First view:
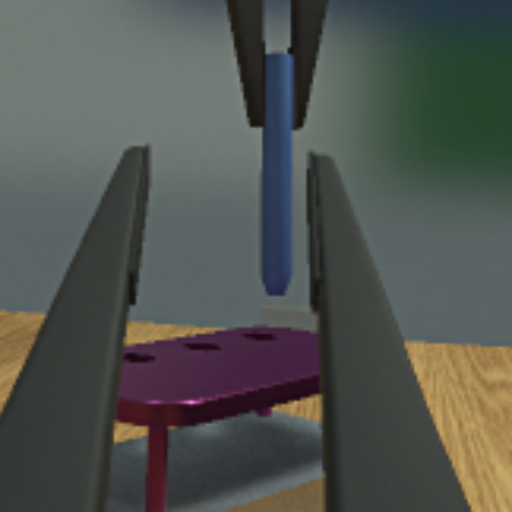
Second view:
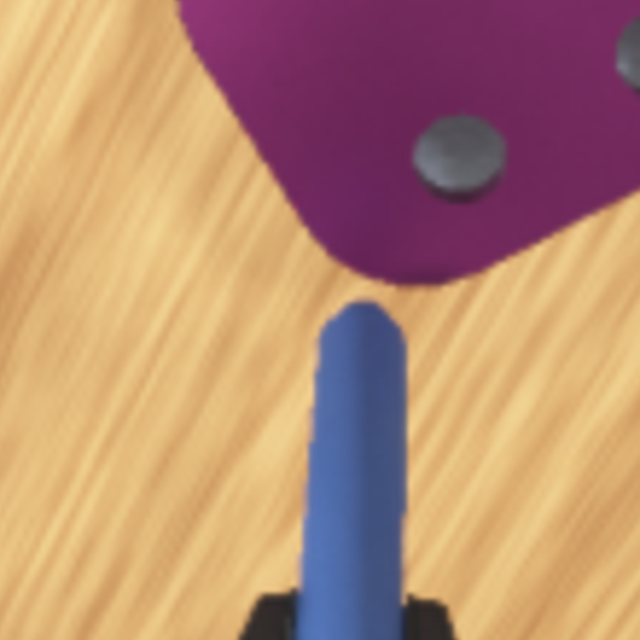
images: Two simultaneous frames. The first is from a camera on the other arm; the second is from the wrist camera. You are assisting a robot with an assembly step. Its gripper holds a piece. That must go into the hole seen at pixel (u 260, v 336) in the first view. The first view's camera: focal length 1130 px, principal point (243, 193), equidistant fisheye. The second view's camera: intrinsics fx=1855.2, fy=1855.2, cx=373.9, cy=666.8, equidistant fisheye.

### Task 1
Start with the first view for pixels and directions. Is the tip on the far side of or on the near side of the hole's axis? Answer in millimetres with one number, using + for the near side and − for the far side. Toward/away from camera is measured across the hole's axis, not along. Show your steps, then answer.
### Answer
The first view: tip at (276, 295), hole at (260, 336)
The second view: tip at (363, 319), hole at (461, 159)
Let g be the gap along the axis, d the offset away from the first view's camera, and s the offset to the right in the first view
s ≈ 4.4 mm
In the first view it looks 13.5 mm out along the axis: 0.98 g + 0.18 d = 13.5
In the second view it looks 16.8 mm out along the axis: 0.27 g + 0.82 d - 0.5 s = 16.8
Solving: g = 10.1 mm, d = 19.8 mm
Answer: -19.8
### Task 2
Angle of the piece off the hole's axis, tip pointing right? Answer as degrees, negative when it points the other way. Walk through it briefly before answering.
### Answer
Tip at (276, 295)
50 mm back along its center line: (277, 141)
If it were straight, that would be at (284, 140)
The difference has a component of 7.2 px left
At about 3.08 px/mm, that's 7.2 / 3.08 = 2.3 mm
Its back end leans asin(2.3 / 50) = 3° that way, so its tip points right
Answer: 3
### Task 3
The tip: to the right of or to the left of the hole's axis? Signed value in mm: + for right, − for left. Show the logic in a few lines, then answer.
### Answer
Tip at (276, 295), hole at (260, 336)
Gap along the axis ≈ 10.1 mm
Pushed straight in, it lands at (274, 326)
Its miss has a component of 13.8 px right
Scale that way ≈ 3.15 px/mm
Offset = 13.8 / 3.15 = 4.4 mm
Answer: 4.4
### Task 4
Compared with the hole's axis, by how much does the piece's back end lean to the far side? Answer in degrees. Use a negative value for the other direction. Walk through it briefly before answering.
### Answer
If it were straight, the piece would be seen about 81° from end-on
It's seen about 90° from end-on
Its back end leans 90 - 81 = 9° to the far side, so its tip points to the near side
Answer: 9
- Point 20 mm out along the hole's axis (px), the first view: (263, 272)
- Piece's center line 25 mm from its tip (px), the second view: (358, 436)
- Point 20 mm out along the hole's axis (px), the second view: (468, 209)
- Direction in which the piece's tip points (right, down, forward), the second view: [0.02, -0.65, 0.76]
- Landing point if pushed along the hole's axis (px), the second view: (363, 290)
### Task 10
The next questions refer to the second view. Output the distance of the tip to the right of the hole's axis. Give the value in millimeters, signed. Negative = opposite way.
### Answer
-12.5
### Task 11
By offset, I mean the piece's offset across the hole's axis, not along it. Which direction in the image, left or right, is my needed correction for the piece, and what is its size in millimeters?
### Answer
Right, 12.5 mm
